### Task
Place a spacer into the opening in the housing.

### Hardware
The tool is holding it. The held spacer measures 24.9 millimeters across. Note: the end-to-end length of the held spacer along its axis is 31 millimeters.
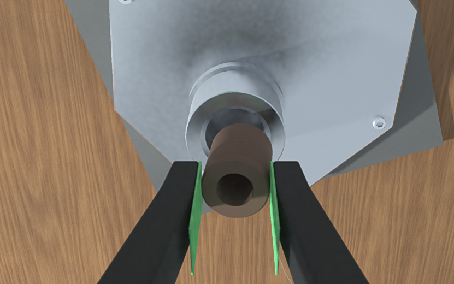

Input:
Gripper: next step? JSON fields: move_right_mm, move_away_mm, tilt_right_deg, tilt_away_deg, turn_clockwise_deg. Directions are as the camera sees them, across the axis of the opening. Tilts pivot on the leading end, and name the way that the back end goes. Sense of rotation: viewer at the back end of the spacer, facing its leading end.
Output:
{"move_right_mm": -2.7, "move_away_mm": -3.1, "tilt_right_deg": 5, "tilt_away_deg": 0, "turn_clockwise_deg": 0}
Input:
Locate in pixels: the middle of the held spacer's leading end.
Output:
(241, 151)
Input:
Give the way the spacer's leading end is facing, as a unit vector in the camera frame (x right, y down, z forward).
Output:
[0.08, -0.47, 0.88]
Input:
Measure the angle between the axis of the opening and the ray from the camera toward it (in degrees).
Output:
25
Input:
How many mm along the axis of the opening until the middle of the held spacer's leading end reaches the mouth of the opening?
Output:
5 mm
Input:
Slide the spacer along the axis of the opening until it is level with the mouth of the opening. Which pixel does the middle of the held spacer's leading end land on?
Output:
(241, 145)
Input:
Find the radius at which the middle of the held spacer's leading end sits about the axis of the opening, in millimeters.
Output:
4
